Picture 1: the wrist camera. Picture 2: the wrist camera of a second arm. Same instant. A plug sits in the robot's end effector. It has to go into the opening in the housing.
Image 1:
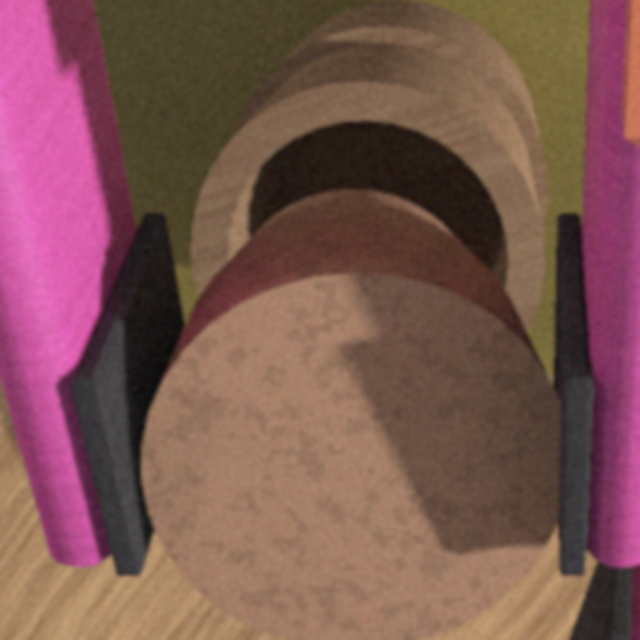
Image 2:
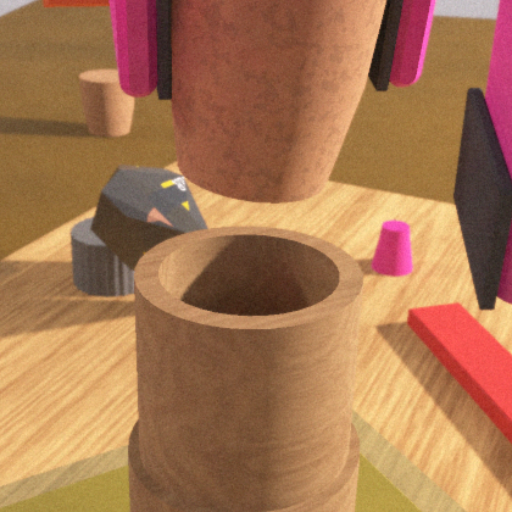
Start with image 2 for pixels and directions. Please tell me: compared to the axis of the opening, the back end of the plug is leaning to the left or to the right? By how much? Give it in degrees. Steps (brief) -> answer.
Leading end at (252, 170)
20 mm back along its center line: (269, 47)
If it were straight, that would be at (256, 44)
The difference has a component of 13.8 px to the right
At about 6.7 px/mm, that's 13.8 / 6.7 = 2.1 mm
Its back end leans asin(2.1 / 20) = 6° that way, so its leading end points to the left
Answer: right, 6°
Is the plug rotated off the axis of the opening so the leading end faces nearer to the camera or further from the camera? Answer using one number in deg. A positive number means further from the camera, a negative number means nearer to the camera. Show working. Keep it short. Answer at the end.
Leading end at (252, 170)
20 mm back along its center line: (269, 47)
If it were straight, that would be at (256, 44)
The difference has a component of 1.6 px nearer to the camera
At about 1.36 px/mm, that's 1.6 / 1.36 = 1.2 mm
Its back end leans asin(1.2 / 20) = 3° that way, so its leading end points further from the camera
Answer: 3
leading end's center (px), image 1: (354, 310)
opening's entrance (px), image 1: (368, 261)
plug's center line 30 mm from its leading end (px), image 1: (359, 453)
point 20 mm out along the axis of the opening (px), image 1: (353, 316)
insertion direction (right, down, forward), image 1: [-0.03, -0.37, 0.93]
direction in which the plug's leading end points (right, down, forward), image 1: [-0.11, -0.44, 0.89]
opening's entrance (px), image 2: (249, 271)
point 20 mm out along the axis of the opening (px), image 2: (253, 158)
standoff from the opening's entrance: 18.0 mm
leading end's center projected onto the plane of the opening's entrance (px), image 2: (249, 271)
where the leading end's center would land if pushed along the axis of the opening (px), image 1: (368, 261)
